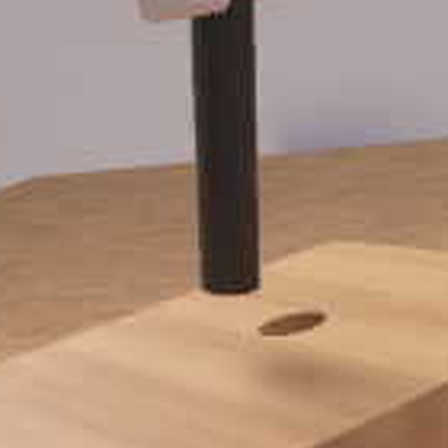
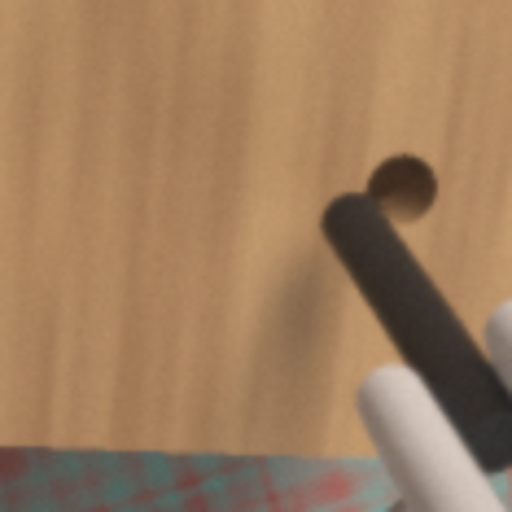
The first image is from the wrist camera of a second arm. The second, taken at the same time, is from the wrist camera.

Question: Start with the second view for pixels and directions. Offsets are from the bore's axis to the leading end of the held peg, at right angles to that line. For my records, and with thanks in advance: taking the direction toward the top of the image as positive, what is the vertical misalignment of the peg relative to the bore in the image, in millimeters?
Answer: -1.1 mm

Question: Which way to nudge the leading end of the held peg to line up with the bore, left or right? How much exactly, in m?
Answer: 0.0080 m right

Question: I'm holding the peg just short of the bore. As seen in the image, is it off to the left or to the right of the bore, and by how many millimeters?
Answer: To the left, 8.0 mm

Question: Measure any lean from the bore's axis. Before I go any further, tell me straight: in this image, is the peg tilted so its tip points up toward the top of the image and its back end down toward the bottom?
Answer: Yes

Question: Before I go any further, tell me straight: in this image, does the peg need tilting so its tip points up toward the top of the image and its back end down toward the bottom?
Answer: No

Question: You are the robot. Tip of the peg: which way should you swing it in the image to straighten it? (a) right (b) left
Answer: a

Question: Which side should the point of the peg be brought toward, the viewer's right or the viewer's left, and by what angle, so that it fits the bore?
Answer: The viewer's right, 6°
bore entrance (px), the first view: (292, 323)
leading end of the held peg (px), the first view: (230, 286)
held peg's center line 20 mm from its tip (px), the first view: (225, 112)
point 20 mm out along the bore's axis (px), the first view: (256, 162)
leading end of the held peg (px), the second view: (349, 219)
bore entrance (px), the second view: (401, 190)
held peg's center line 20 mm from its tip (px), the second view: (416, 317)
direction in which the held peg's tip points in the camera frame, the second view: [-0.11, -0.51, 0.86]
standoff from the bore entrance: 0.0076 m
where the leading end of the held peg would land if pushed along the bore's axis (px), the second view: (333, 198)
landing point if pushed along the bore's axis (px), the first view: (245, 347)

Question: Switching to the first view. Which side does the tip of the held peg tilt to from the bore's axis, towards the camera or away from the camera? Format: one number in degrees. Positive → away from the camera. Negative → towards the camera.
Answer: 5

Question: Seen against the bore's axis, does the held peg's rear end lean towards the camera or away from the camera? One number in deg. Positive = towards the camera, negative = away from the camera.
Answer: 5

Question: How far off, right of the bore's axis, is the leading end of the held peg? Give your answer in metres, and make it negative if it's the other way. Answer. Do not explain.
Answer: -0.0060

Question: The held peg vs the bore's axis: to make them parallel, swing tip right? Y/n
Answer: yes

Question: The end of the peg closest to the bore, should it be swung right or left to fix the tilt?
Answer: It should be swung right.
